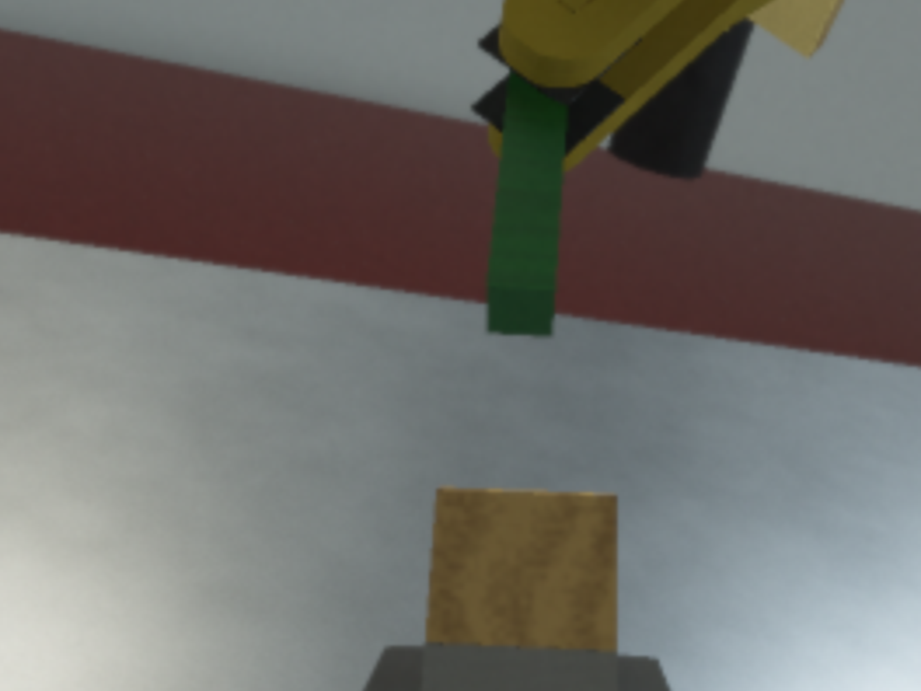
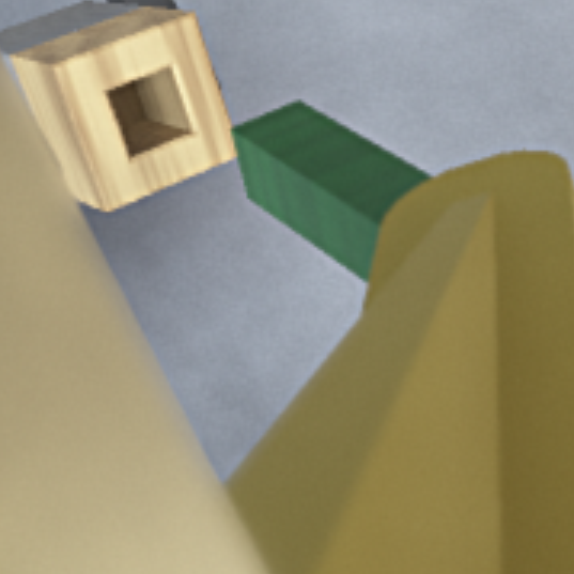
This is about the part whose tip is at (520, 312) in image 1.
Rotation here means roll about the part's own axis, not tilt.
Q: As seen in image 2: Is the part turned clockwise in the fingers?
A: yes
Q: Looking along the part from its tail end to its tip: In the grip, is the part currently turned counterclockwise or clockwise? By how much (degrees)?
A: clockwise, 6°
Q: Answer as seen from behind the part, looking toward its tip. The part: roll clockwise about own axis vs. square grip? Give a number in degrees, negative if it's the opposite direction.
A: 6
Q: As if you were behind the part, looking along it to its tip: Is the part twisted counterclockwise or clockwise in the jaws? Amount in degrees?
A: clockwise, 6°
